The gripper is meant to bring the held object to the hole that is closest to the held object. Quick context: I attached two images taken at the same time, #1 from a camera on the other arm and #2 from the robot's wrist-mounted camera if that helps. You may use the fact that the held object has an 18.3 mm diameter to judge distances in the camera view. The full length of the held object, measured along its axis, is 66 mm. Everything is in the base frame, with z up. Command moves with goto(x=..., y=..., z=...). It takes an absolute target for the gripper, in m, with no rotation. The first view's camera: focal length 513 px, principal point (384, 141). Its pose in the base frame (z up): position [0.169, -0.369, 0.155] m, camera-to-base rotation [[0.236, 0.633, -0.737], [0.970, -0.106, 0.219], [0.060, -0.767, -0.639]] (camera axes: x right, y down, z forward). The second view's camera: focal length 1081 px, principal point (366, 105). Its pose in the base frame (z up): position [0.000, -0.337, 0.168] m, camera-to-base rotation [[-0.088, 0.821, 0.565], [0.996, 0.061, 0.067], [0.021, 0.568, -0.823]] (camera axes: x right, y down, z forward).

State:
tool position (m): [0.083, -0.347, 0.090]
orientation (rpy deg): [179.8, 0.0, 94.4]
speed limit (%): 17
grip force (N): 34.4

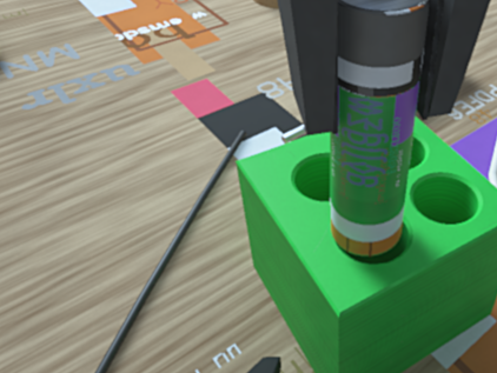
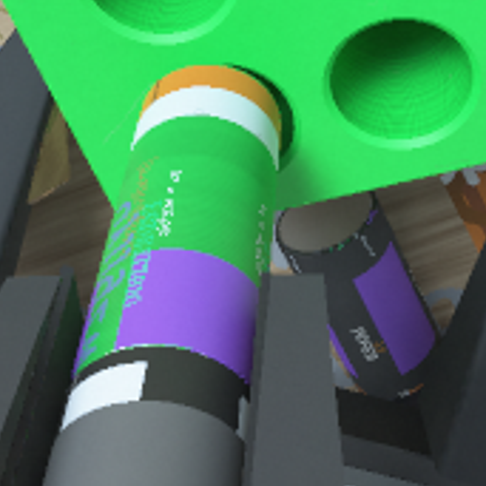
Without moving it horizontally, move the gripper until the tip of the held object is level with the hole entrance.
goto(x=0.083, y=-0.347, z=0.090)

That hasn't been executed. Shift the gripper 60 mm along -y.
goto(x=0.083, y=-0.407, z=0.090)
